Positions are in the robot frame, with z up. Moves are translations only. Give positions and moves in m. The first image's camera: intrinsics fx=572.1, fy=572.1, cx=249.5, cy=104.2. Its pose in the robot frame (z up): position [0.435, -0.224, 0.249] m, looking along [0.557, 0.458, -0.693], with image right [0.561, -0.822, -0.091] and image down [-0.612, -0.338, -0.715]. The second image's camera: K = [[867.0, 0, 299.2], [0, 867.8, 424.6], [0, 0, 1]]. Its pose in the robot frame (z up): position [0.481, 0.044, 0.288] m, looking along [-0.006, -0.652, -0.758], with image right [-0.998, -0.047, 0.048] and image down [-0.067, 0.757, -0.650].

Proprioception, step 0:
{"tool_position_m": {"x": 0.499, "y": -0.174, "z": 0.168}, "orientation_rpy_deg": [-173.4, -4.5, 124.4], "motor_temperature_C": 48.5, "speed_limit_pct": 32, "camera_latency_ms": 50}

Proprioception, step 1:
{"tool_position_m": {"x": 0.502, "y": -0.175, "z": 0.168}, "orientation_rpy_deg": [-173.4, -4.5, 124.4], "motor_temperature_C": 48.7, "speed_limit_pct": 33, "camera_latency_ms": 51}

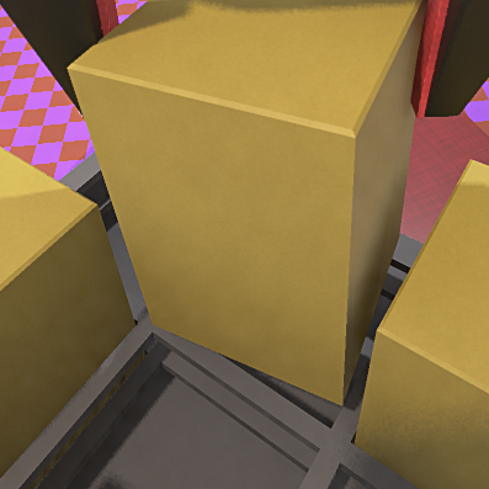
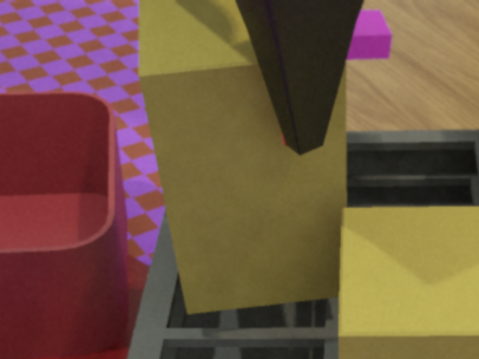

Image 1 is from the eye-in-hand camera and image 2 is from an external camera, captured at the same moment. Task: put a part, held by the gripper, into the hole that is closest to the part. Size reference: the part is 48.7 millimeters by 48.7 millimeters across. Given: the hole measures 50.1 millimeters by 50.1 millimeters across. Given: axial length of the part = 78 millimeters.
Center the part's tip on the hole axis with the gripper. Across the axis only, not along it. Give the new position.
{"x": 0.506, "y": -0.176, "z": 0.168}

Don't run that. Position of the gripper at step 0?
{"x": 0.499, "y": -0.174, "z": 0.168}
